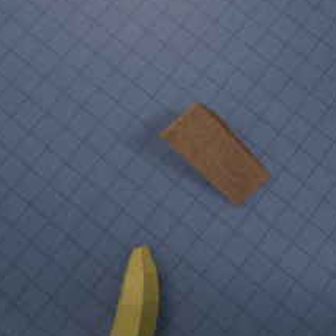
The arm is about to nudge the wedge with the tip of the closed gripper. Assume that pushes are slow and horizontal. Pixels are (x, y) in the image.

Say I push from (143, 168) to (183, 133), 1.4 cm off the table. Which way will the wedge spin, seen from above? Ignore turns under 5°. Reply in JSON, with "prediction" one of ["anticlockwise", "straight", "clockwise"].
{"prediction": "clockwise"}
